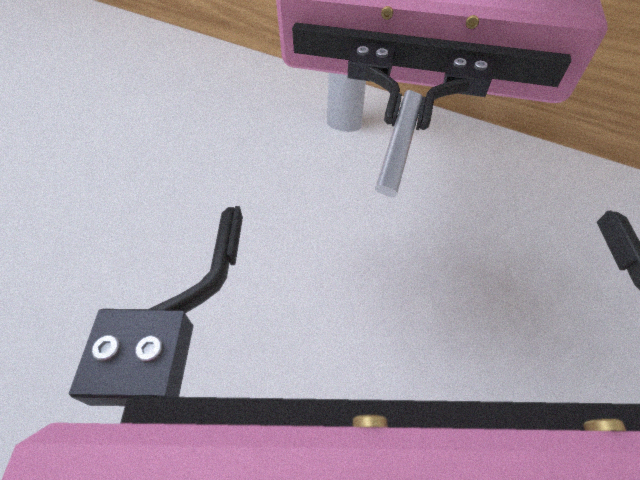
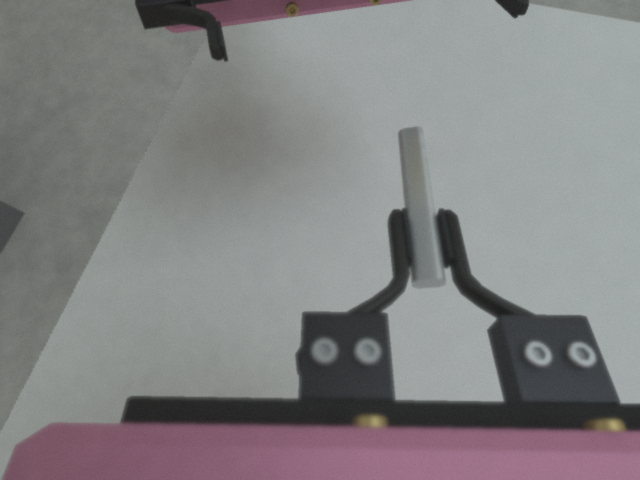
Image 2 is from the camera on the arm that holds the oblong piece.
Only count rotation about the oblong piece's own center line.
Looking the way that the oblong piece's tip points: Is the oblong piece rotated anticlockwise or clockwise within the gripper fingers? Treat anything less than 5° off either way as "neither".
anticlockwise
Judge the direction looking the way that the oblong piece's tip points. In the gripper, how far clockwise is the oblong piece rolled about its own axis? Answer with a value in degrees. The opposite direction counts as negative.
-14
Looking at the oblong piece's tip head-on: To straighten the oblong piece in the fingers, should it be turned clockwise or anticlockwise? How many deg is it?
anticlockwise, 14°
